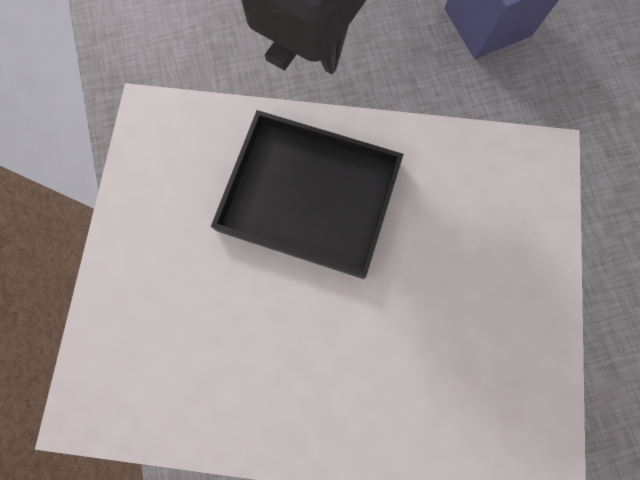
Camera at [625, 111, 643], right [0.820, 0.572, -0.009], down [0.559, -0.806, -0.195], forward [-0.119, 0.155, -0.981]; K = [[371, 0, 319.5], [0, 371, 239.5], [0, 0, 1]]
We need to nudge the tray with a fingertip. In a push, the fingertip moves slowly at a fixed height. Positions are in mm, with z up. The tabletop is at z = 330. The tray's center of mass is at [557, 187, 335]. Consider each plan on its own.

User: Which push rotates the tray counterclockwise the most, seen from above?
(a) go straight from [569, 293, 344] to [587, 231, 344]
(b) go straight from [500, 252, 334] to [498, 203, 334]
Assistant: (b)

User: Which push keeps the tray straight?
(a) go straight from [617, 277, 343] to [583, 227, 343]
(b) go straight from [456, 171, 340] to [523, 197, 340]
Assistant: (a)

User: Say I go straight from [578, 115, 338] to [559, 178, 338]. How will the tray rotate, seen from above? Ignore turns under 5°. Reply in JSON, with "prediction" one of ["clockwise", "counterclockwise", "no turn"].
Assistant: {"prediction": "no turn"}
